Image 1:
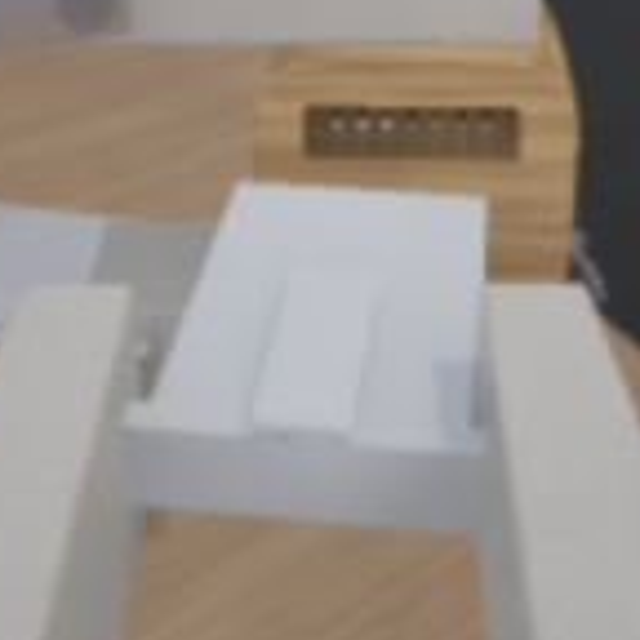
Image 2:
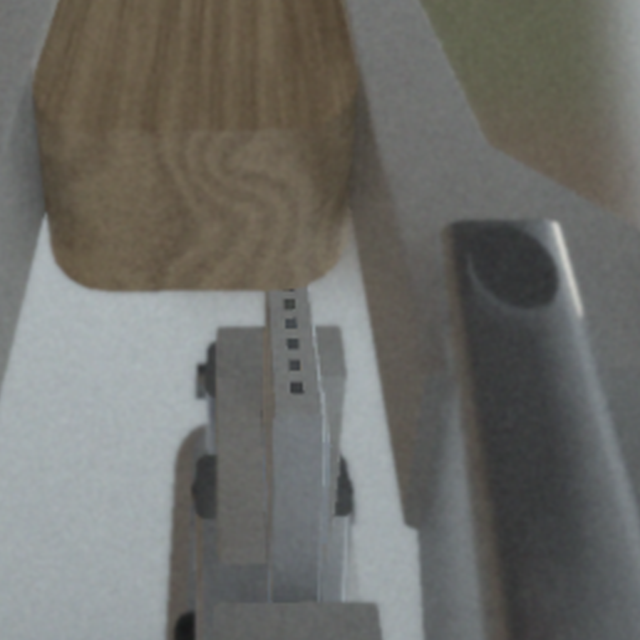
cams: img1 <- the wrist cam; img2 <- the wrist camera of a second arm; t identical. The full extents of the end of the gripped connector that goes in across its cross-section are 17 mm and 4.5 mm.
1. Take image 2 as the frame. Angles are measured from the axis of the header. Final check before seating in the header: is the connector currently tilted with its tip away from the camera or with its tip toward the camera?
It is tilted with its tip 5° away from the camera.
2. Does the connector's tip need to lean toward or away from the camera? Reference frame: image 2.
It needs to lean toward the camera.
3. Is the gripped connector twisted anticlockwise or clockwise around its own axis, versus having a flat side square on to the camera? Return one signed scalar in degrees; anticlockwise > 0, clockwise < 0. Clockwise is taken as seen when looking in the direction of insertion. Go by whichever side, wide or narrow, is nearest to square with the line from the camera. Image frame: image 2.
-5
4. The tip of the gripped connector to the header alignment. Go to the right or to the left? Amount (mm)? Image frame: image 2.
3 mm left
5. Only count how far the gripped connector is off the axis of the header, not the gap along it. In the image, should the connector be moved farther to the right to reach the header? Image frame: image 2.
No
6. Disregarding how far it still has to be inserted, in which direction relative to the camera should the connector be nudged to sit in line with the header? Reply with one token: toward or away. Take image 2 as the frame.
away
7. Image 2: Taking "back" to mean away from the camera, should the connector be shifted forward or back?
back
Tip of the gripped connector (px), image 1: (361, 217)
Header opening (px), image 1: (412, 133)
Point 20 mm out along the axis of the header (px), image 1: (414, 278)
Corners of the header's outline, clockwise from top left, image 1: (302, 104), (523, 107), (520, 162), (302, 159)
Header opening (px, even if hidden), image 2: (265, 159)
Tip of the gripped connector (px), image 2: (291, 323)
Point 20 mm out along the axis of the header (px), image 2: (263, 311)
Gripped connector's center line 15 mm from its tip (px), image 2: (289, 441)
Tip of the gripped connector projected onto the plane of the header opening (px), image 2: (296, 192)
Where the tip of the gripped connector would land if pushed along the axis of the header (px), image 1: (367, 105)
